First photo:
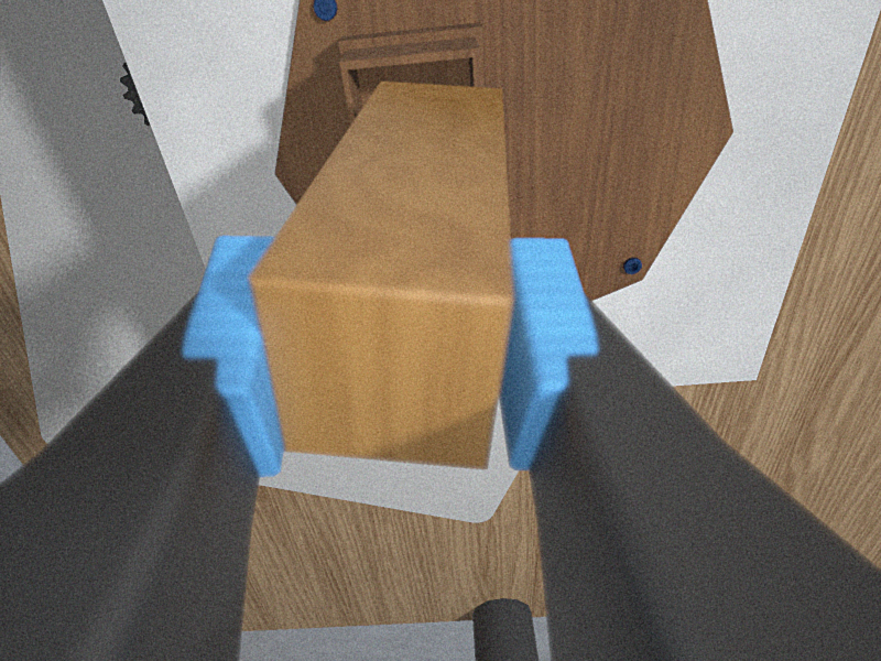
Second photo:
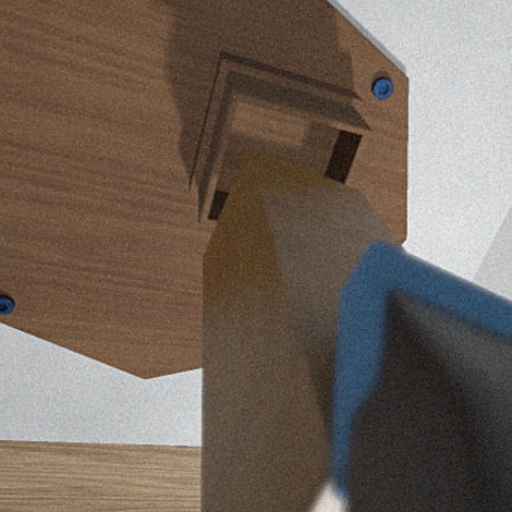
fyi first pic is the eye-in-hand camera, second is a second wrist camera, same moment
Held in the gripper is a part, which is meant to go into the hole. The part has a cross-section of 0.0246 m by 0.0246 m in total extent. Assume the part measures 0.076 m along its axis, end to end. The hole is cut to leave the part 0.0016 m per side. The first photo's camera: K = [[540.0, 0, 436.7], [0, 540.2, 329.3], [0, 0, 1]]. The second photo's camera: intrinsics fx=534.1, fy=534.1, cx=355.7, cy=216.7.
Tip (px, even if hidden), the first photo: [439, 144]
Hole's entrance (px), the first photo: [416, 128]
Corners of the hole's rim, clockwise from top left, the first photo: [346, 69], [472, 57], [478, 181], [367, 191]
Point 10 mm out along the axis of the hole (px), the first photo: [415, 141]
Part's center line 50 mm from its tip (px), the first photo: [411, 261]
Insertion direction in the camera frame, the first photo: [-0.01, -0.58, 0.81]
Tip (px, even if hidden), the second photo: [282, 222]
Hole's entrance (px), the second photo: [285, 177]
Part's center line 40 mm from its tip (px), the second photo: [319, 334]
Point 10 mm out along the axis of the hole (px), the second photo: [291, 197]
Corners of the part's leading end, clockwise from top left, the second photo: [249, 150], [355, 190], [310, 284], [206, 254]
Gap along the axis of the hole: 12 mm
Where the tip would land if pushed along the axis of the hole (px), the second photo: [275, 196]
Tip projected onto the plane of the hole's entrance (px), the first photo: [438, 129]

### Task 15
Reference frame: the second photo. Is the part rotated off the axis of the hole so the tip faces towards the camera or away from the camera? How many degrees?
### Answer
Away, 6°

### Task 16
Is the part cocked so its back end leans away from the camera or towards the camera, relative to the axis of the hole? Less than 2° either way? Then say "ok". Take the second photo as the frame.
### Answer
Towards

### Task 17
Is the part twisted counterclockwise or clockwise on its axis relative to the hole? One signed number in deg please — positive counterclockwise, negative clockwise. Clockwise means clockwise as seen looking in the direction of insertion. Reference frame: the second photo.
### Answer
-7

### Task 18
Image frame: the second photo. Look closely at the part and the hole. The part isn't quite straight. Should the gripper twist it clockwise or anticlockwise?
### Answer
anticlockwise

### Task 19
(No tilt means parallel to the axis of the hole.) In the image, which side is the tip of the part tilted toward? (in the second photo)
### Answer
Left

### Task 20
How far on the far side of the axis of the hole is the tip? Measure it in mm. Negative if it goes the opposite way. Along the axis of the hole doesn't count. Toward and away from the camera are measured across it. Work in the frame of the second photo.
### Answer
4
